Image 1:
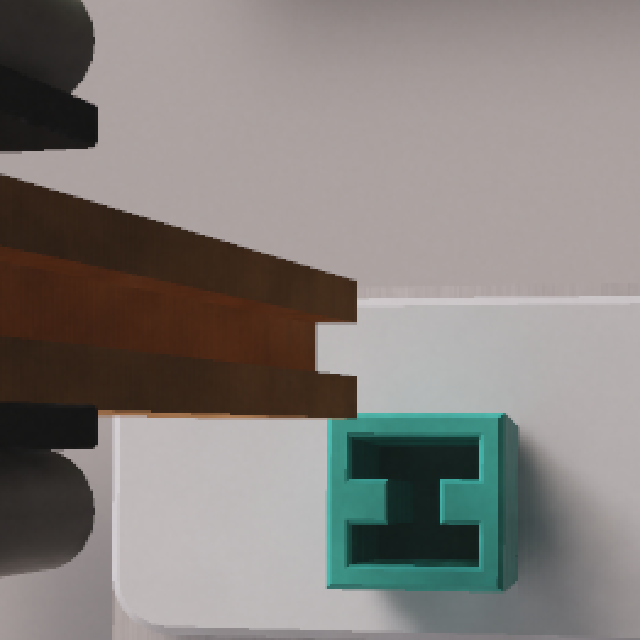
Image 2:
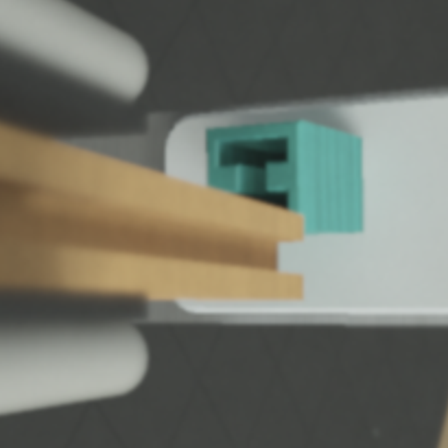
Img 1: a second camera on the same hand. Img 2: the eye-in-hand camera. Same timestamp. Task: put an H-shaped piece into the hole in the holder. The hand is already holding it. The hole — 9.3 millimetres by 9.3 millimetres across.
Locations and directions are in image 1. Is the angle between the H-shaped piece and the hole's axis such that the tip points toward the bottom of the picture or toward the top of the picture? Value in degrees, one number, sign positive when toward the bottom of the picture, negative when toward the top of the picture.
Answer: -2

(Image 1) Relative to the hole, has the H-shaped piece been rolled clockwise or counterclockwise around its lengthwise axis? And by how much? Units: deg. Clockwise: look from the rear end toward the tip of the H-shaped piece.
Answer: 0°

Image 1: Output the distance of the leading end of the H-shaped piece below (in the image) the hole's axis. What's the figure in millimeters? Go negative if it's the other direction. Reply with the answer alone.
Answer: -10.1
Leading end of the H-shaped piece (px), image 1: x=293, y=351
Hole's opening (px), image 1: x=413, y=501
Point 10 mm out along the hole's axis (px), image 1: x=398, y=500
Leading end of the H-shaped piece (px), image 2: x=265, y=258
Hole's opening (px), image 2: x=251, y=177
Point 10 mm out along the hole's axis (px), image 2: x=212, y=171
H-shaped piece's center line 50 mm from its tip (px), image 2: x=37, y=226
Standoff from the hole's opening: 11.3 mm
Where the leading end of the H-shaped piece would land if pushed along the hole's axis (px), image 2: x=305, y=258
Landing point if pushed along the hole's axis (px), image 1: x=319, y=364

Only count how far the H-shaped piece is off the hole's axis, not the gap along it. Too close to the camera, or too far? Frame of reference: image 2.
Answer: Too close.

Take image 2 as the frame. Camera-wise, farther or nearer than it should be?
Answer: Nearer

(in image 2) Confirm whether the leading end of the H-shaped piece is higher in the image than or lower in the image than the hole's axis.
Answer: Lower

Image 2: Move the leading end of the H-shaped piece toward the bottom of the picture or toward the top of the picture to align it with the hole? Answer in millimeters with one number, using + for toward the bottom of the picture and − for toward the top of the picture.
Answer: -9.2
